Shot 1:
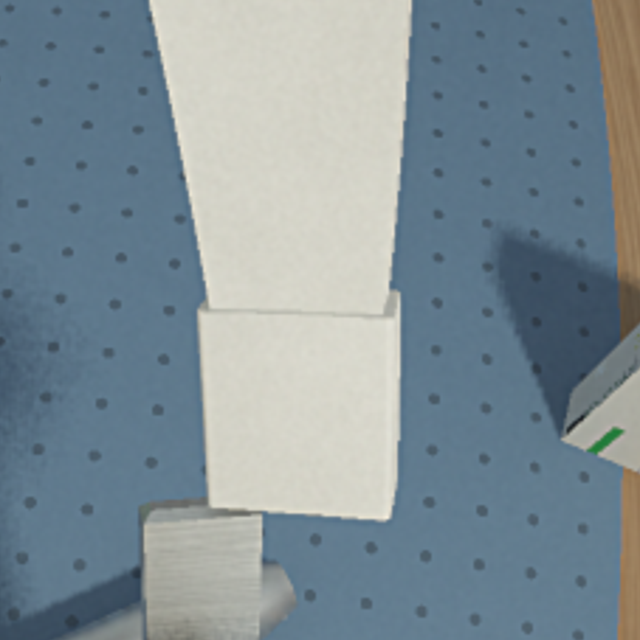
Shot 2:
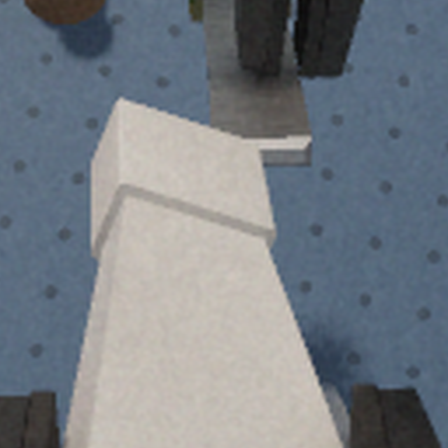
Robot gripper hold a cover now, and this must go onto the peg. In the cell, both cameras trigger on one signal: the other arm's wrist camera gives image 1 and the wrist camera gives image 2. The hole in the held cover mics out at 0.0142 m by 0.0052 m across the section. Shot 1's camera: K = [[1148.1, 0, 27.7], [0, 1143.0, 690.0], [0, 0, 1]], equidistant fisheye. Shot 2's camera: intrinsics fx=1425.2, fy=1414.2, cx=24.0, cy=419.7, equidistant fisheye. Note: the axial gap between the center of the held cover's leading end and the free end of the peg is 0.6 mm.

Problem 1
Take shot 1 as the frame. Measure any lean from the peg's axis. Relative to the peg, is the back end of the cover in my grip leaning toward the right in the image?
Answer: No
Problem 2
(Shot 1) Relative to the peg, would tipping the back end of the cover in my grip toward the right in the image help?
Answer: Yes
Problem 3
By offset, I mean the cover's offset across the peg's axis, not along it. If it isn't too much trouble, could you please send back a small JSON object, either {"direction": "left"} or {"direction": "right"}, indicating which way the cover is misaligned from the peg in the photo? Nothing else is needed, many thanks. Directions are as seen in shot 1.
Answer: {"direction": "right"}
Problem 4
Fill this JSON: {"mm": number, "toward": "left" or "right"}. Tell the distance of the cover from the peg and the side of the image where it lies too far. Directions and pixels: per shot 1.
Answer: {"mm": 11.7, "toward": "right"}
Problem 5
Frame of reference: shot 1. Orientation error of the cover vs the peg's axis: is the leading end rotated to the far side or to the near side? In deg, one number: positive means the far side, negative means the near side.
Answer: -0.9
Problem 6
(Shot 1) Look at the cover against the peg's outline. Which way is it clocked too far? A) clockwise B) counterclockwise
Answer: A
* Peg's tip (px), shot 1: (199, 501)
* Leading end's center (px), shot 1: (304, 493)
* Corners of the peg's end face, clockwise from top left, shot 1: (148, 501), (246, 493), (250, 502), (151, 510)
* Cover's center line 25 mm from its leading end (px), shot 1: (300, 276)
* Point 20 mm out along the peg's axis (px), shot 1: (197, 331)
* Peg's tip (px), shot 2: (263, 156)
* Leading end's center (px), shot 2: (175, 154)
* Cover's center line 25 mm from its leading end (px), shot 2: (184, 255)
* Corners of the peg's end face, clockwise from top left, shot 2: (221, 150), (304, 148), (304, 163), (221, 165)
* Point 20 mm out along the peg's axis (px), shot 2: (273, 232)
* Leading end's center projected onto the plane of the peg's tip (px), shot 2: (175, 152)
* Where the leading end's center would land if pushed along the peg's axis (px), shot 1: (304, 498)
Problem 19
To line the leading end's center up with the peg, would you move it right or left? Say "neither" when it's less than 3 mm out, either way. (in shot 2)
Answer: Right
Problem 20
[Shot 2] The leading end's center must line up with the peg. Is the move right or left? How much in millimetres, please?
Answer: 11.7 mm right
